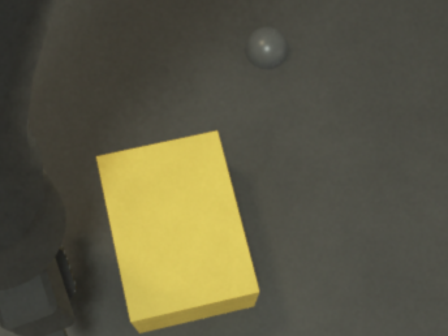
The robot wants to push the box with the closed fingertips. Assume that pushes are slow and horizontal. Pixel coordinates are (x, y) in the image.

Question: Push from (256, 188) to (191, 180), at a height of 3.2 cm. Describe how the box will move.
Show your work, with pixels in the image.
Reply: In the image, it goes mostly left.
The center of mass is at (177, 233). Projected to the push's height, it's at (176, 229).
The push's line passes above the center of mass.
Pushing left, above the center of mass, turns it counterclockwise.
Answer: It slides, and turns counterclockwise by about 25° (seen from above).
